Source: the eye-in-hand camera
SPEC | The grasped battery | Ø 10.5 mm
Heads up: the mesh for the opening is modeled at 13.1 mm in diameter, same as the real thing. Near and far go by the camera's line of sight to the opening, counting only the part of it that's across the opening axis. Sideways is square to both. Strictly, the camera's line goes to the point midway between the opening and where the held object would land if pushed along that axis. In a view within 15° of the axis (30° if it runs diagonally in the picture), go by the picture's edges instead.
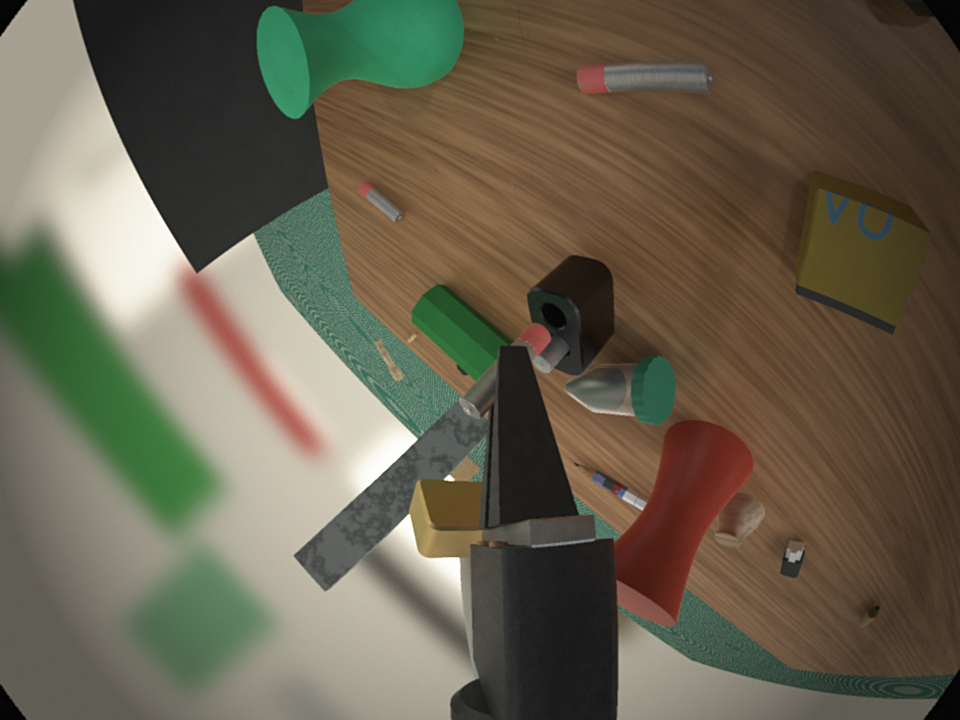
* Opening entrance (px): [552, 316]
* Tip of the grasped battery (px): [540, 332]
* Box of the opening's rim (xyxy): [540, 303, 565, 328]
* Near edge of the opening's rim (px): [559, 309]
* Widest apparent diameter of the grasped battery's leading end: 25 px
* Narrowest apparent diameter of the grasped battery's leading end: 14 px
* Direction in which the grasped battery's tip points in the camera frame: [0.65, -0.65, 0.39]
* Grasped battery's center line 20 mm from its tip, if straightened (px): [509, 363]
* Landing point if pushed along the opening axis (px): [558, 314]
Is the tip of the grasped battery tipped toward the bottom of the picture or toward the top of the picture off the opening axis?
Up
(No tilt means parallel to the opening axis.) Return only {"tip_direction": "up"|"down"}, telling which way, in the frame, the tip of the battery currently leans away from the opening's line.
{"tip_direction": "up"}
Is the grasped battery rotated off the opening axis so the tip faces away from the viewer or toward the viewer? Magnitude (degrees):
1° toward
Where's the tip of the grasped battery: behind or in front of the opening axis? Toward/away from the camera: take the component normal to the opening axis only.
In front
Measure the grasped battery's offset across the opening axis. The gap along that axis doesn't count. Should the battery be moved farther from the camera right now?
Yes
